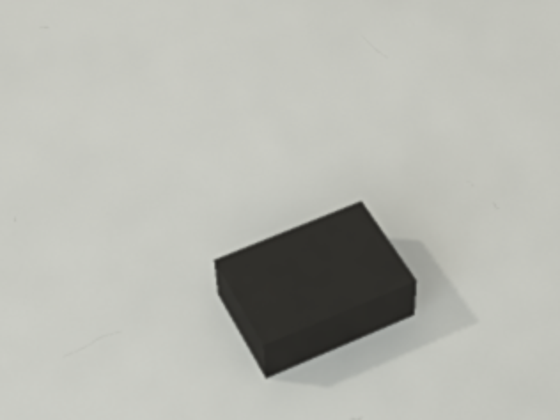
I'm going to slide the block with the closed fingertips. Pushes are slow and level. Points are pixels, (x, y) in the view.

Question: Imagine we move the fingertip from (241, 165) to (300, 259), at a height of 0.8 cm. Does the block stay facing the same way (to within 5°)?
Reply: Yes.

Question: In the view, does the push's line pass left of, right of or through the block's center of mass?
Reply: Through it
